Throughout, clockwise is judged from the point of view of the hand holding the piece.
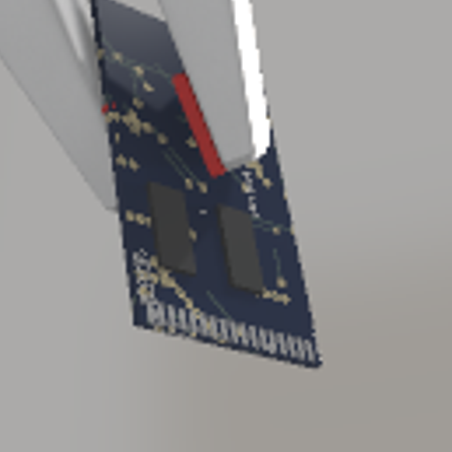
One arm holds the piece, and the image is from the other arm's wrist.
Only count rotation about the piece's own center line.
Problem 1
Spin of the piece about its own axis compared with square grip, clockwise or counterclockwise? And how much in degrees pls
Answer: 28 degrees clockwise
